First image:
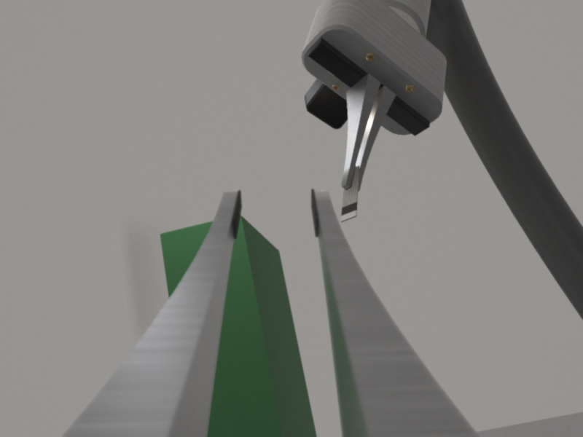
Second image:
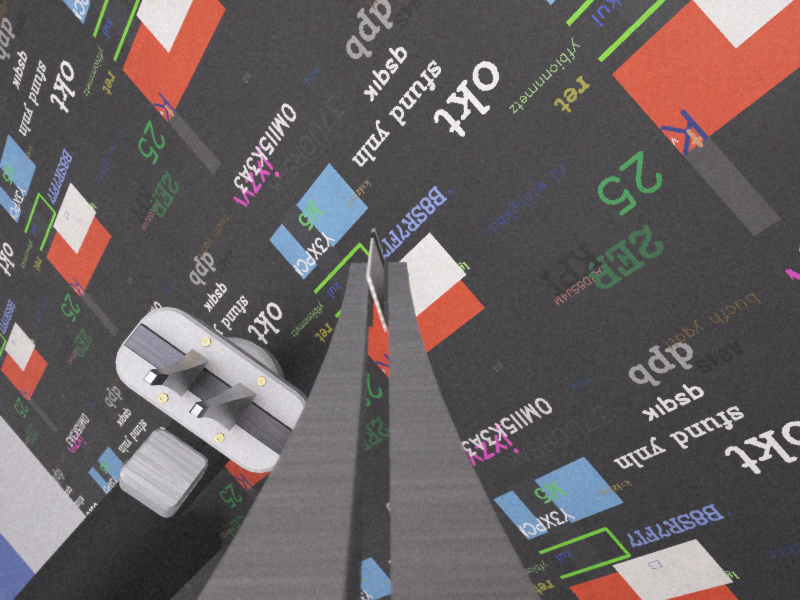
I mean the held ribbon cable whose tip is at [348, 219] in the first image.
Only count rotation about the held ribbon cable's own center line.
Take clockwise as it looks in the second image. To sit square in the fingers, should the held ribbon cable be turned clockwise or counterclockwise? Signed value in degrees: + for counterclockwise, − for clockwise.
-16
